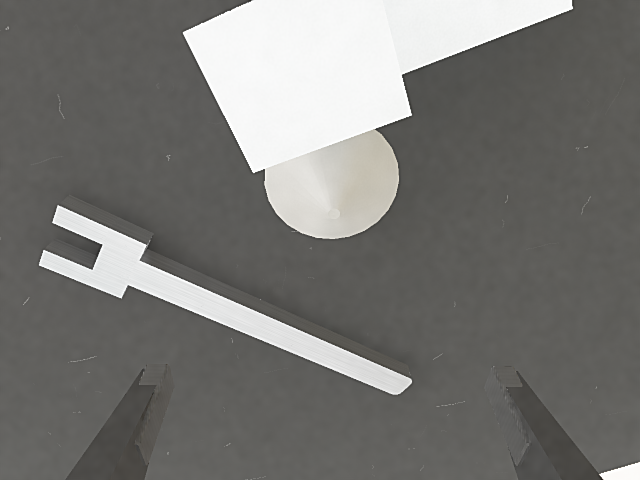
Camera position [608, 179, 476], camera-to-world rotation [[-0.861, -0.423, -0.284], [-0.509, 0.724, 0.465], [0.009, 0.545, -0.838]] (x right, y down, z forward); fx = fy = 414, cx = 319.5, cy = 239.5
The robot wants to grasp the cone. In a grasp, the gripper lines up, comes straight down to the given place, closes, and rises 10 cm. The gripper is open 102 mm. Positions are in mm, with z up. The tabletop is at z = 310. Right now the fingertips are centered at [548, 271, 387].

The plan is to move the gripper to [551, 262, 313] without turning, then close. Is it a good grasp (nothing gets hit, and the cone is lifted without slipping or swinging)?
No.
